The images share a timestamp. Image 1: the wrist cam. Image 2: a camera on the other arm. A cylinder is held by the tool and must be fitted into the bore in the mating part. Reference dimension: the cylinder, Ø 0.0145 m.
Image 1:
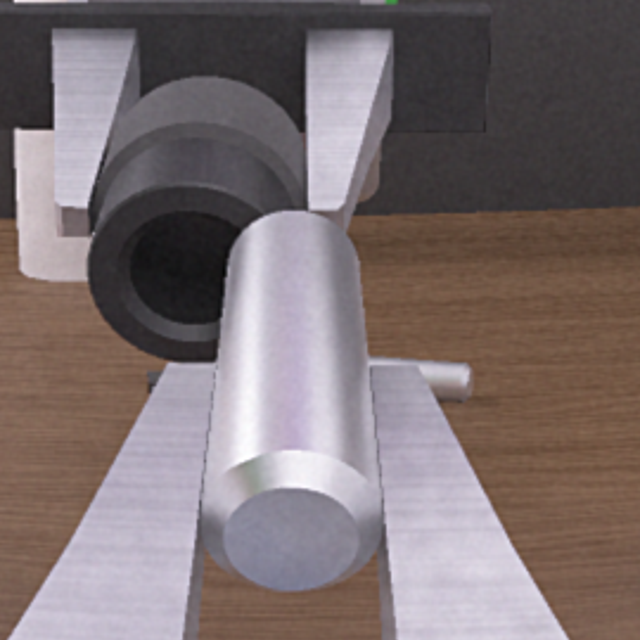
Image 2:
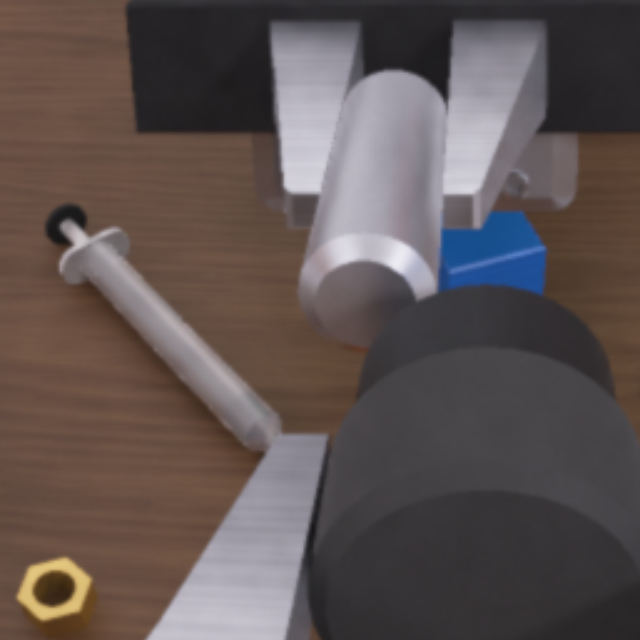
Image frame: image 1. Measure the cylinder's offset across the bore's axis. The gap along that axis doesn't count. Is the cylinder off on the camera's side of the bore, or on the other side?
the camera's side

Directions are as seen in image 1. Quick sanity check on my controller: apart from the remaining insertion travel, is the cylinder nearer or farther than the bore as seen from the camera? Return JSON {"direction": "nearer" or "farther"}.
{"direction": "nearer"}

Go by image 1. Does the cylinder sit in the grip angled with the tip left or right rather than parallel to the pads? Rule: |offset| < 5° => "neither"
neither

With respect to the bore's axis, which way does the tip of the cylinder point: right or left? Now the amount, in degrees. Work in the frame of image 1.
0°

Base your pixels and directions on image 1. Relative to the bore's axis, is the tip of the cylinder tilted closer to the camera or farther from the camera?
farther

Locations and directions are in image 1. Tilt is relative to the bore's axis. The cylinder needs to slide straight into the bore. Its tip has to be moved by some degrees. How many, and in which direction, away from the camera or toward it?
3 degrees, toward the camera.
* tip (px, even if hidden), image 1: (293, 262)
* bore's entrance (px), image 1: (190, 278)
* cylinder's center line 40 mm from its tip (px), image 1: (292, 469)
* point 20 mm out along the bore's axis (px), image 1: (176, 370)
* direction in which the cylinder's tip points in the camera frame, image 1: [0.02, -0.28, 0.96]
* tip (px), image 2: (365, 304)
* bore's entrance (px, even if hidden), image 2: (486, 394)
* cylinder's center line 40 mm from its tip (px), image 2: (390, 144)
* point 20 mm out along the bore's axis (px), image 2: (486, 299)
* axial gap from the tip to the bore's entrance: 7 mm
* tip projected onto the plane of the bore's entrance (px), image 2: (359, 339)
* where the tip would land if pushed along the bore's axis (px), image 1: (293, 232)

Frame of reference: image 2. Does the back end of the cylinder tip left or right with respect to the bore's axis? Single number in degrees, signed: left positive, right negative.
0
